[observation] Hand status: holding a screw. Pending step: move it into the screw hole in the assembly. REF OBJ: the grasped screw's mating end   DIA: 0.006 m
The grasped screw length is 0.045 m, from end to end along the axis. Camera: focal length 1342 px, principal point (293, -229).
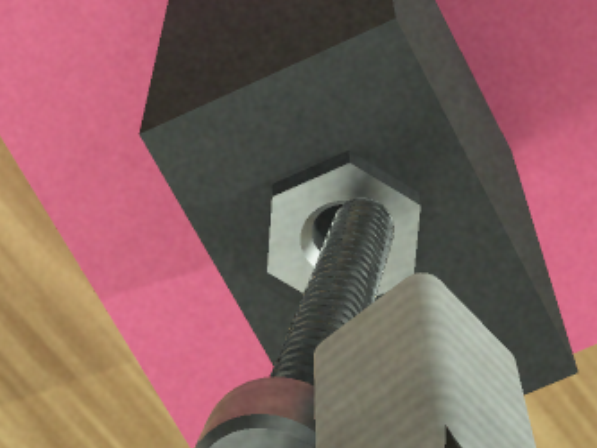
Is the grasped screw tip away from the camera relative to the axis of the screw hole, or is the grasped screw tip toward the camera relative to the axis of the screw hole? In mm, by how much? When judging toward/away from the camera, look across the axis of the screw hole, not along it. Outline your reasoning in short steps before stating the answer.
Leading end at (364, 225), screw hole at (343, 239)
Gap along the axis ≈ 2.6 mm
Pushed straight in, it lands at (363, 210)
Its miss has a component of 27.4 px toward the camera
Scale that way ≈ 9.0 px/mm
Offset = 27.4 / 9.0 = 3.0 mm
So: toward, 3.0 mm
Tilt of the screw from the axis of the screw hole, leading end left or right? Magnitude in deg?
right, 10°
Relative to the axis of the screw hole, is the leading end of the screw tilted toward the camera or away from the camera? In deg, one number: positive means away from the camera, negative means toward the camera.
11
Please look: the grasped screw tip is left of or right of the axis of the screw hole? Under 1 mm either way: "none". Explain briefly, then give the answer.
Leading end at (364, 225), screw hole at (343, 239)
Gap along the axis ≈ 2.6 mm
Pushed straight in, it lands at (363, 210)
Its miss has a component of 21.8 px right
Scale that way ≈ 10.18 px/mm
Offset = 21.8 / 10.18 = 2.1 mm
So: right
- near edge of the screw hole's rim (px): (341, 211)
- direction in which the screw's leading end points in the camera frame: [0.19, -0.07, 0.98]
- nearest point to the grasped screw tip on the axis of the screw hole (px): (344, 254)
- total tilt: 15°
